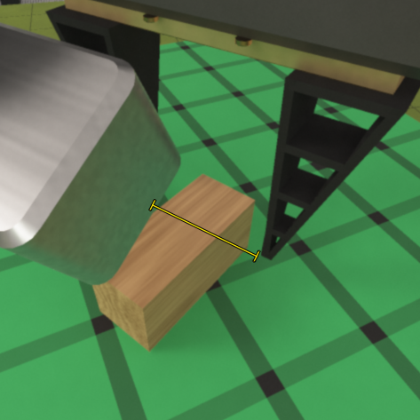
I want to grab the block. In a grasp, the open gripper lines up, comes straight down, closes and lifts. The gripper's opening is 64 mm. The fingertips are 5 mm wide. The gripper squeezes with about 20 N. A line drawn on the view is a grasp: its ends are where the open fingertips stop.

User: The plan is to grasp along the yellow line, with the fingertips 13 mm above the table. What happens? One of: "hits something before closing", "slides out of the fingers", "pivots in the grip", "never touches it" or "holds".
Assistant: holds
